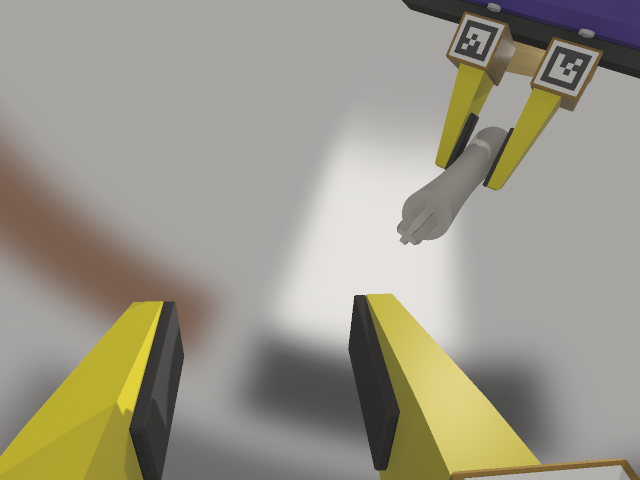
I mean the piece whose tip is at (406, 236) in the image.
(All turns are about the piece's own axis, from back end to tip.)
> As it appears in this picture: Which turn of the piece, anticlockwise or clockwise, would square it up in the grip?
anticlockwise
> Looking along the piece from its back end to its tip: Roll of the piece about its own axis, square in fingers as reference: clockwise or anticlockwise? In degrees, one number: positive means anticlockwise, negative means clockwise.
14
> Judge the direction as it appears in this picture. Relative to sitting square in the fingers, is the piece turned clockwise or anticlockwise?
clockwise
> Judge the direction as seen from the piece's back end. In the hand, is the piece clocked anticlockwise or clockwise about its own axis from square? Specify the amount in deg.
14 degrees anticlockwise
